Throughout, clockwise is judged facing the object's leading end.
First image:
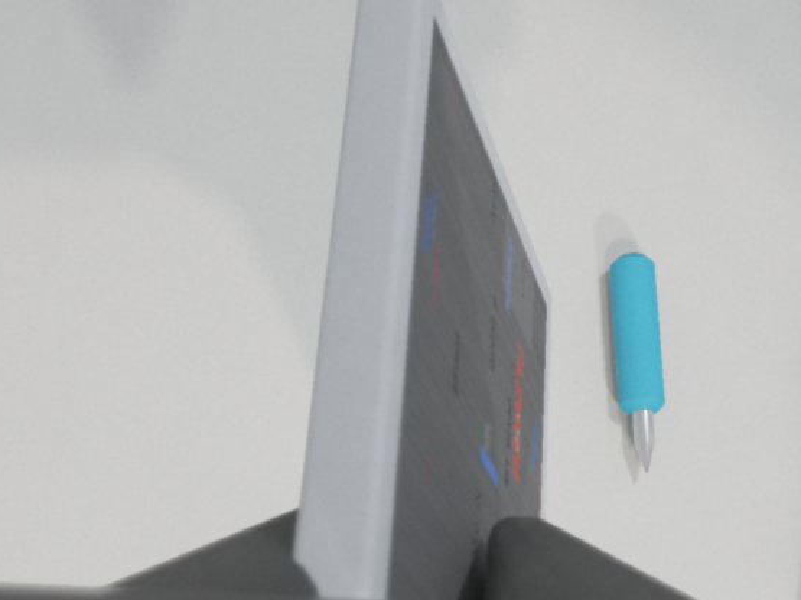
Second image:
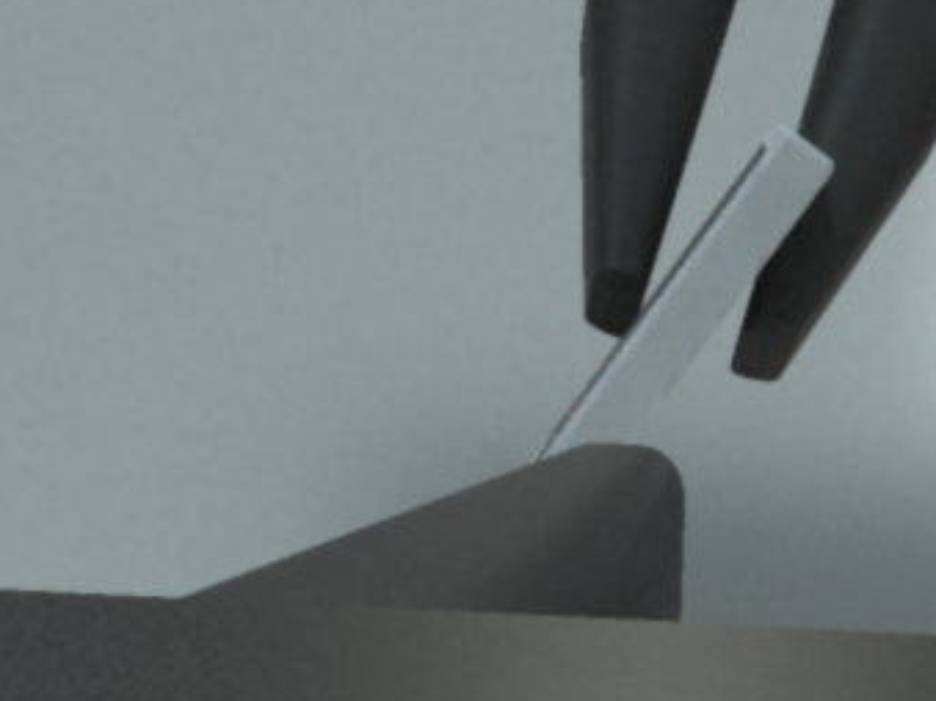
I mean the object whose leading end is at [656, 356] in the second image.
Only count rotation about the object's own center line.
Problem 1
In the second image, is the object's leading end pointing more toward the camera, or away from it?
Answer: toward

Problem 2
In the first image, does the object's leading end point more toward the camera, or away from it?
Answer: away

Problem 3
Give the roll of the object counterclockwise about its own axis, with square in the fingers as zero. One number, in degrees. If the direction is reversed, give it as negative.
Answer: -19

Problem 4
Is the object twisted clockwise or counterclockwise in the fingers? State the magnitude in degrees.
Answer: clockwise, 19°
